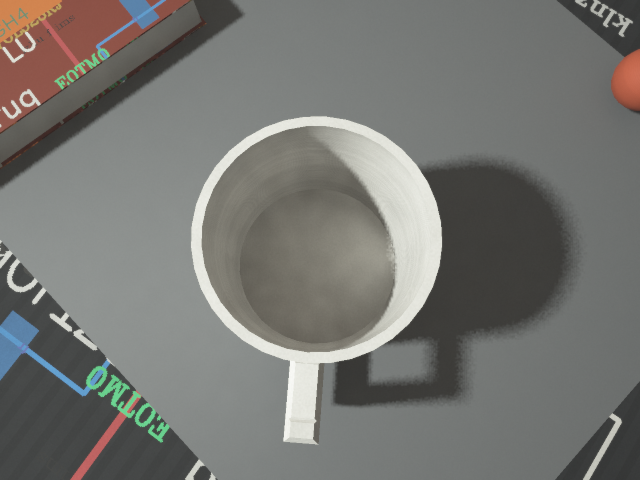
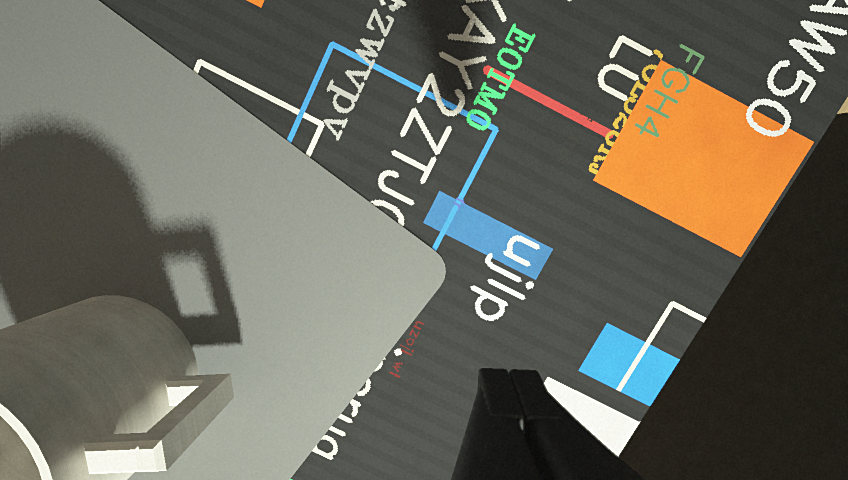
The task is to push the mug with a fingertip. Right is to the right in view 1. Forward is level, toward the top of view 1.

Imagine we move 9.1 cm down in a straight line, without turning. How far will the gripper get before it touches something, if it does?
All the way
